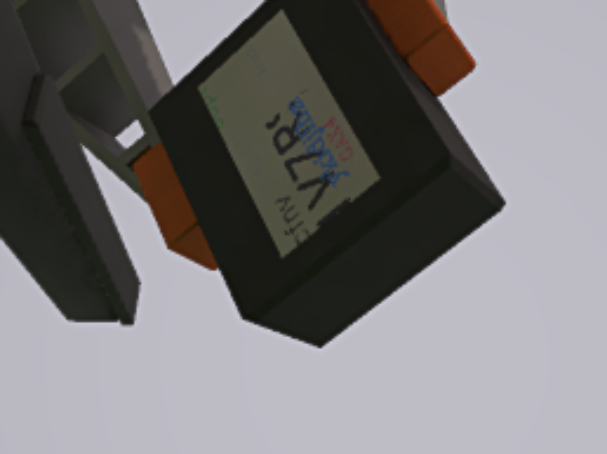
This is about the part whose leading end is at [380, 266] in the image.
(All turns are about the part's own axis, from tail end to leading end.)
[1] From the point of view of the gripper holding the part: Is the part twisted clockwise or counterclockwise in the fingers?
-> clockwise
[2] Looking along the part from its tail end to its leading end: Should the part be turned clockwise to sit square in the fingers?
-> no
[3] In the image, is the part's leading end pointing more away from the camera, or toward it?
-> toward
